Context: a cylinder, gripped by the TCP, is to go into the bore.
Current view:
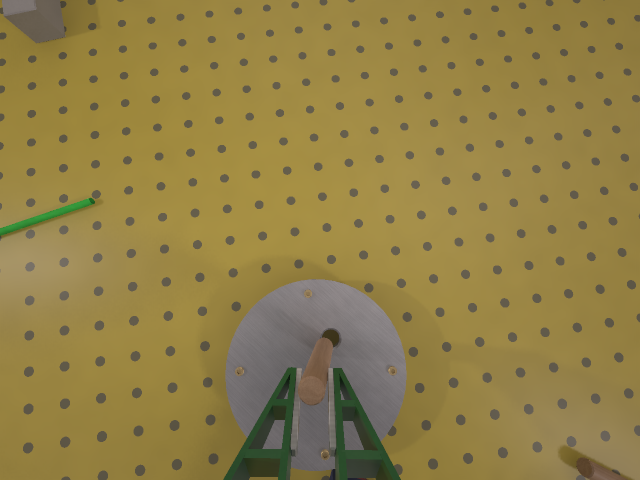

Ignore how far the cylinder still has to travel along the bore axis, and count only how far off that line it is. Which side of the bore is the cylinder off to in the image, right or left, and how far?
Left, 3.7 mm

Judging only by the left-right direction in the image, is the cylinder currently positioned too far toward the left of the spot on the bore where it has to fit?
Yes

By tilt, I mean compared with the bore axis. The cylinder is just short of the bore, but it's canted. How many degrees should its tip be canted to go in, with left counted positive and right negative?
+7°

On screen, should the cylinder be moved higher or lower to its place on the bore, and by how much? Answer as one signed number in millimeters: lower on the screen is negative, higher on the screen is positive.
+3.5 mm

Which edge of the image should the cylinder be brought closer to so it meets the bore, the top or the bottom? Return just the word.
top
